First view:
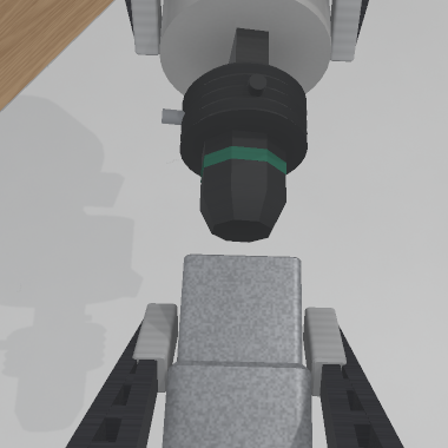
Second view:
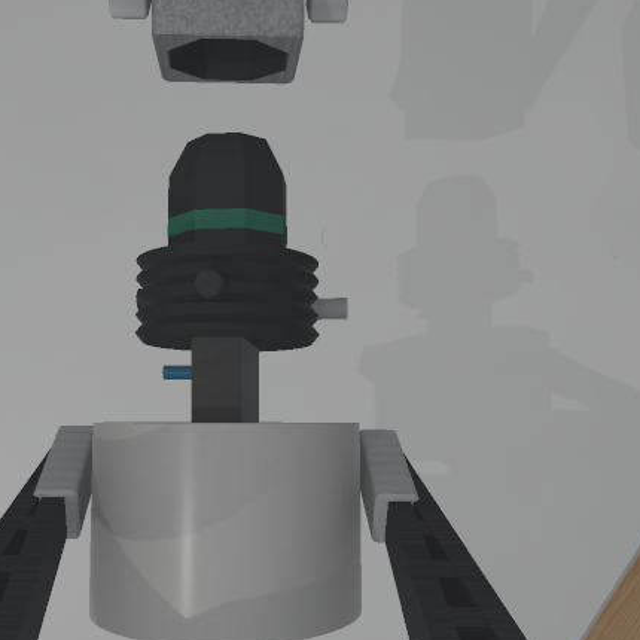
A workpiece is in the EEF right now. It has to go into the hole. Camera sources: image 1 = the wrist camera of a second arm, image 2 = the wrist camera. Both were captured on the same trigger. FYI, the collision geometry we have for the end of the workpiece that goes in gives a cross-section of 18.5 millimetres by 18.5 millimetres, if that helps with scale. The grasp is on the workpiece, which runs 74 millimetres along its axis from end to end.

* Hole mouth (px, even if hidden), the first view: (242,277)
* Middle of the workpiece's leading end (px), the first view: (241,231)
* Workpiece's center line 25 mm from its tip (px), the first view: (243,132)
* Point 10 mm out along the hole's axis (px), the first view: (243,233)
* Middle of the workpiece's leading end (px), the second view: (228,145)
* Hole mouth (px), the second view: (227,60)
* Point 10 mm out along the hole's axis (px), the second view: (227,122)
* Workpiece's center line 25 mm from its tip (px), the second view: (228,295)
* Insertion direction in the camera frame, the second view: [0.01, -1.00, 0.03]
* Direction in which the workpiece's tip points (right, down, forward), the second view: [0.00, -0.99, 0.11]
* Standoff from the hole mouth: 13 mm
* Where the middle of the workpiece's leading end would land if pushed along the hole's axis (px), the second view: (229,70)
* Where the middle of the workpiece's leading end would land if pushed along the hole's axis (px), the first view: (240,284)
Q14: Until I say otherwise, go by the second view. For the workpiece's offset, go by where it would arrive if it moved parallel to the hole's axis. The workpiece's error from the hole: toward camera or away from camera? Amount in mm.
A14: Away from camera, 4 mm.
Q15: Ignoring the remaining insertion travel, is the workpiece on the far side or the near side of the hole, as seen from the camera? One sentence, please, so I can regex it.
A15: It is on the far side.
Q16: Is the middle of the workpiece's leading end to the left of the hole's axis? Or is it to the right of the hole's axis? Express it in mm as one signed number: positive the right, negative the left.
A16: 0
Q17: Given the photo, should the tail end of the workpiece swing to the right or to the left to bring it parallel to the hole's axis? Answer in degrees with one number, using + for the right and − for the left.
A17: -1
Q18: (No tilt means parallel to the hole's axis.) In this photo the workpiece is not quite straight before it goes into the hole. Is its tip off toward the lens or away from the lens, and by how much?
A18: Away from the lens, 4°
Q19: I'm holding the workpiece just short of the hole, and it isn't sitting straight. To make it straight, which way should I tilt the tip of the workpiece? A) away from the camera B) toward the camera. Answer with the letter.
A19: B
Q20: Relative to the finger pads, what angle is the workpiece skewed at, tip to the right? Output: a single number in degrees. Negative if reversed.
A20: -1
